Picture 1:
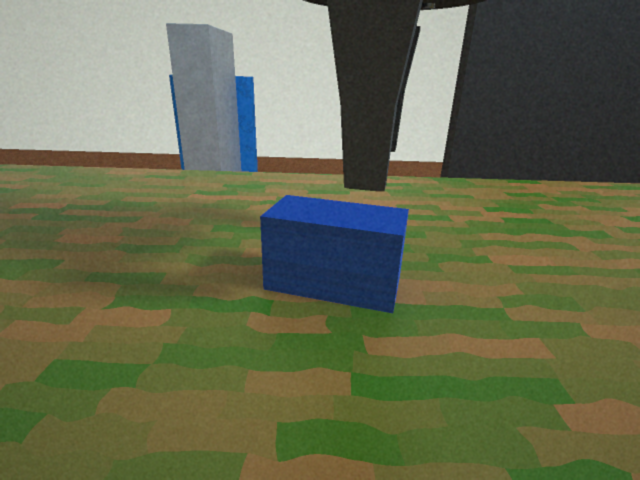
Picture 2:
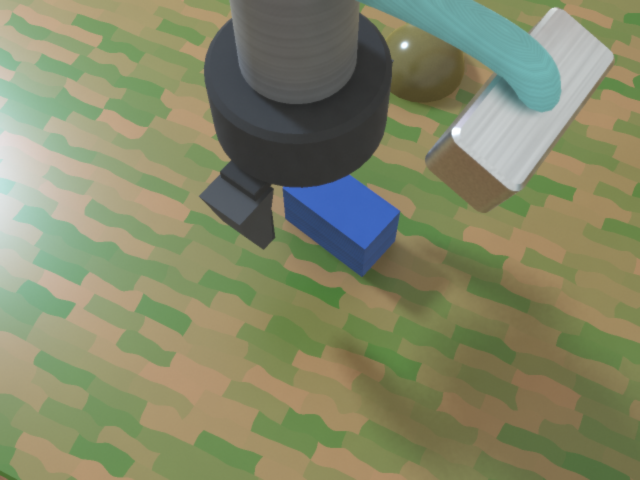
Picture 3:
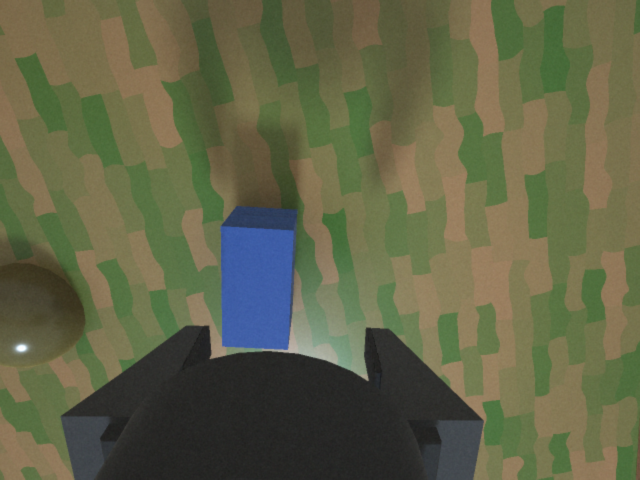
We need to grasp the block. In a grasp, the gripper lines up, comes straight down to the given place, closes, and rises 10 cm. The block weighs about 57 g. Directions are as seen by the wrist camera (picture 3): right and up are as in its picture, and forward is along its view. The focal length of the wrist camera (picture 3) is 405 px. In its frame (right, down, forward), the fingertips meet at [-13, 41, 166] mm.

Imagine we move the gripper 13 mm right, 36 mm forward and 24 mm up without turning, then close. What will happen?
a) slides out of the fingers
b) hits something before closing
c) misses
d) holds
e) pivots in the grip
b

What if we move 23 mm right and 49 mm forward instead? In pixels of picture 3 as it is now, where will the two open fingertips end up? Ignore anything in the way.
[279, 316] and [397, 318]

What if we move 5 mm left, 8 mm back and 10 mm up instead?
[191, 319] and [353, 322]

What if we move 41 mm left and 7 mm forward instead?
[118, 335] and [266, 337]

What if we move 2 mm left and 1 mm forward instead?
[207, 339] and [360, 341]

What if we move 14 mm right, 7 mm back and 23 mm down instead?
[241, 402] and [402, 404]

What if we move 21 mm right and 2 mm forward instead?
[261, 338] and [414, 340]

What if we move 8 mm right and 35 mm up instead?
[231, 254] and [385, 256]
